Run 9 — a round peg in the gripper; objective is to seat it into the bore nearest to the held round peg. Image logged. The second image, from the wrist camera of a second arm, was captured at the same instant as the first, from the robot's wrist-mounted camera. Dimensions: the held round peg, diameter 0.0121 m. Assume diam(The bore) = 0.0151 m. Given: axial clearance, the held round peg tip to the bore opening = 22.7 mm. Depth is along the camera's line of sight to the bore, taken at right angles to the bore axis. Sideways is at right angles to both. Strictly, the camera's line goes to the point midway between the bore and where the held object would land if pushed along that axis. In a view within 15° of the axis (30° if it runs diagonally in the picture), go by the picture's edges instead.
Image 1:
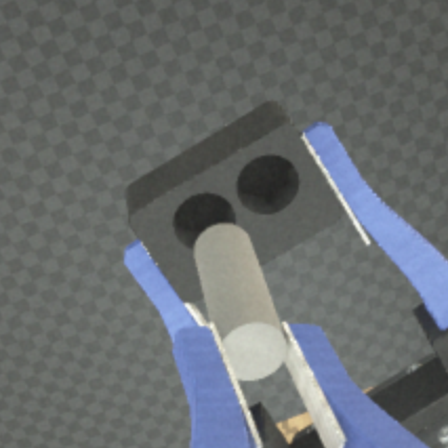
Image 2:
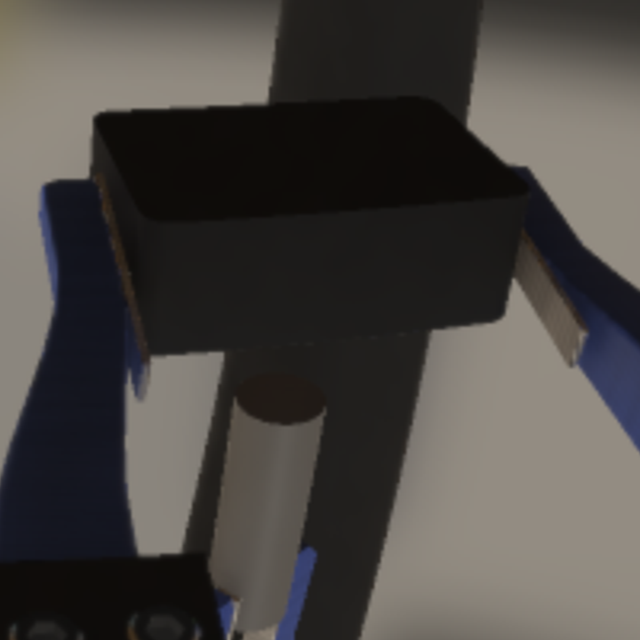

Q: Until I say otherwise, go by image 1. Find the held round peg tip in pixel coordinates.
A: [222, 249]

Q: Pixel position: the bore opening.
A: [204, 222]

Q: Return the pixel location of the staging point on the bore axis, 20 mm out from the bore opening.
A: [217, 264]

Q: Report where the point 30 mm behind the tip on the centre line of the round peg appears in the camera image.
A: [246, 330]

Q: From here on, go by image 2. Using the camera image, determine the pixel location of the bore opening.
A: [337, 258]

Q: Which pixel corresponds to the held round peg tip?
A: [280, 398]

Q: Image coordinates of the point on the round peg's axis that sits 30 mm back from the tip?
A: [251, 568]

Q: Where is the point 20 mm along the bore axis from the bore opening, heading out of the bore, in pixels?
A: [315, 395]

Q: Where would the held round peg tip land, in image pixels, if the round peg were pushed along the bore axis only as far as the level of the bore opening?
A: [303, 245]

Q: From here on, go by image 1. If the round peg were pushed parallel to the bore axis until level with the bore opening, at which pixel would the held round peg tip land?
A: [207, 203]

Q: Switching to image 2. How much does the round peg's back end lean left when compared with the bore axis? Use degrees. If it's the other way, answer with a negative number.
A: 0

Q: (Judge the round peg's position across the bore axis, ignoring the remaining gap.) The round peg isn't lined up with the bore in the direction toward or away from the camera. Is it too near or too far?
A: Too far

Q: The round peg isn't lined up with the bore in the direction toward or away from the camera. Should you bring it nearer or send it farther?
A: Nearer
